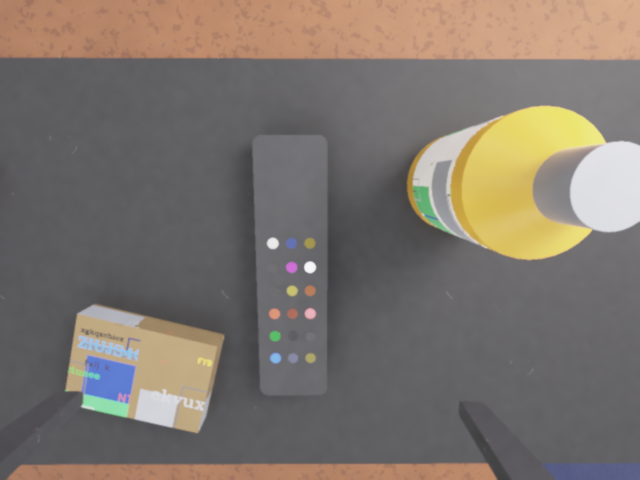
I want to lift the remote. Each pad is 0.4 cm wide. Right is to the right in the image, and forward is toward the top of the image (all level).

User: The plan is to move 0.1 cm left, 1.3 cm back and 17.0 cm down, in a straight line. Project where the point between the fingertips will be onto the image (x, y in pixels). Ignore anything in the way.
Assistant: (300, 274)

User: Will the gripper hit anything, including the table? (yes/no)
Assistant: yes

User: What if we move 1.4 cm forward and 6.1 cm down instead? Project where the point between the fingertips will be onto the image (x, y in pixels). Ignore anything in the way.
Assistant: (290, 281)

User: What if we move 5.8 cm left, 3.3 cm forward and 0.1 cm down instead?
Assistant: (29, 276)
